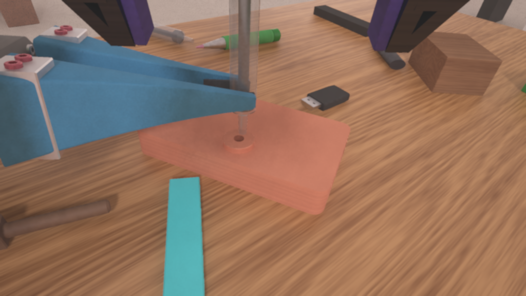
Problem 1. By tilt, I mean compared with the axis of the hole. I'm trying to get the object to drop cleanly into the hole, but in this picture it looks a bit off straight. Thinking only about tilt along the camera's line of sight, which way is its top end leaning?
Away from the camera

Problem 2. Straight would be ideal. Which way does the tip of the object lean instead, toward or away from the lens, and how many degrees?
Toward the lens, 6°

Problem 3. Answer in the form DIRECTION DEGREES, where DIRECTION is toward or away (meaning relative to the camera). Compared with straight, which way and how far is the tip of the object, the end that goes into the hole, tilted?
toward 6

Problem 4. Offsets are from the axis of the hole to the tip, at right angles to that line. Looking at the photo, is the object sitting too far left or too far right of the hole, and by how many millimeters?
Too far right, 2 mm

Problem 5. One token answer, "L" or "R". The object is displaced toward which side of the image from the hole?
R

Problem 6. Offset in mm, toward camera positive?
-2 mm

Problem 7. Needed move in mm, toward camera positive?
2 mm
